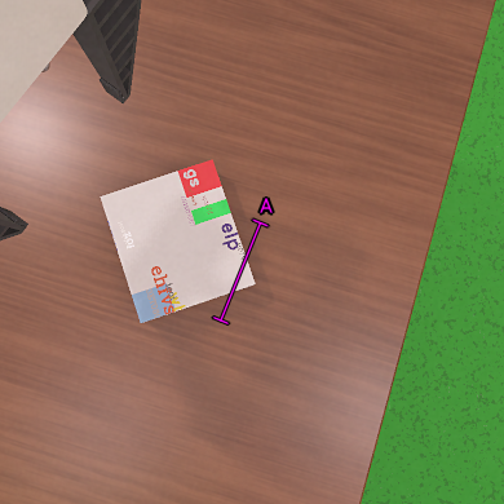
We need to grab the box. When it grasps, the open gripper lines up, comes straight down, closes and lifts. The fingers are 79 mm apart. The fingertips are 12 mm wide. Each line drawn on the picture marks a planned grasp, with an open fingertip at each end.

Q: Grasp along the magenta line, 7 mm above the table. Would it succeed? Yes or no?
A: No
